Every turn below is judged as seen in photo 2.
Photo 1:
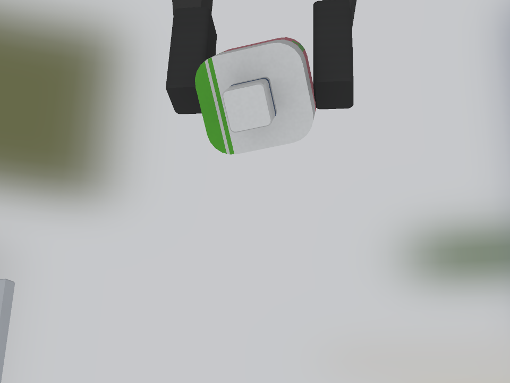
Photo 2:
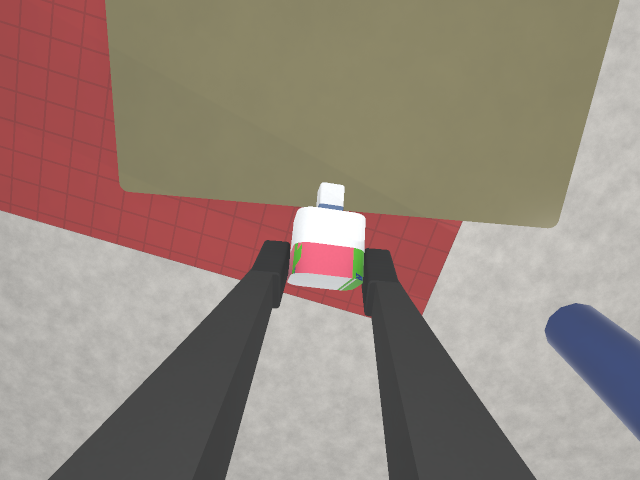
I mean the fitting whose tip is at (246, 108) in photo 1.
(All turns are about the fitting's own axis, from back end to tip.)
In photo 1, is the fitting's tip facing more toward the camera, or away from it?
toward
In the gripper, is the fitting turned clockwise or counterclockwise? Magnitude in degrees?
clockwise, 10 degrees
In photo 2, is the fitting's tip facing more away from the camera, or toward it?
away
